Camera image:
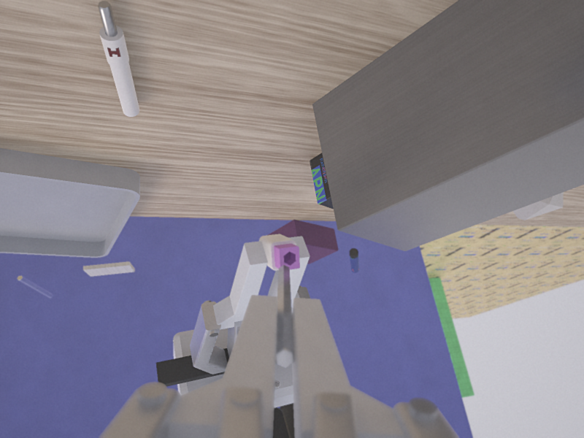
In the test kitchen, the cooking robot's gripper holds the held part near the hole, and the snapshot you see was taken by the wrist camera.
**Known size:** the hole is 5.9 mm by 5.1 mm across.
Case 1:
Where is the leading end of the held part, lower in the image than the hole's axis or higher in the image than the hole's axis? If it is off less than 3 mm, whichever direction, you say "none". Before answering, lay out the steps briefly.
Leading end at [284, 270], hole at [289, 258]
Gap along the axis ≈ 1.9 mm
Pushed straight in, it lands at [282, 269]
Its miss has a component of 10.4 px down in the image
Scale that way ≈ 2.42 px/mm
Offset = 10.4 / 2.42 = 4.3 mm
Answer: Lower

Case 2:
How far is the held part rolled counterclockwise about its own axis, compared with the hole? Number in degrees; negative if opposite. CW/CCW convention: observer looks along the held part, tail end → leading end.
3

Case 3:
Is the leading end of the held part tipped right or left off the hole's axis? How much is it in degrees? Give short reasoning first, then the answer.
Leading end at [284, 270]
50 mm back along its center line: [284, 321]
If it were straight, that would be at [341, 309]
The difference has a component of 53.3 px left
At about 3.22 px/mm, that's 53.3 / 3.22 = 16.6 mm
Its tail end leans asin(16.6 / 50) = 19° that way, so its leading end points right
Answer: Right, 19°

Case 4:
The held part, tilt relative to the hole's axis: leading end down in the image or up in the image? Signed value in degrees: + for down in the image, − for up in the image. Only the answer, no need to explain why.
-3
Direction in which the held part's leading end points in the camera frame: [-0.02, -0.18, 0.98]
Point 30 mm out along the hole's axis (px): [320, 276]
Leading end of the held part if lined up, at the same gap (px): [291, 259]
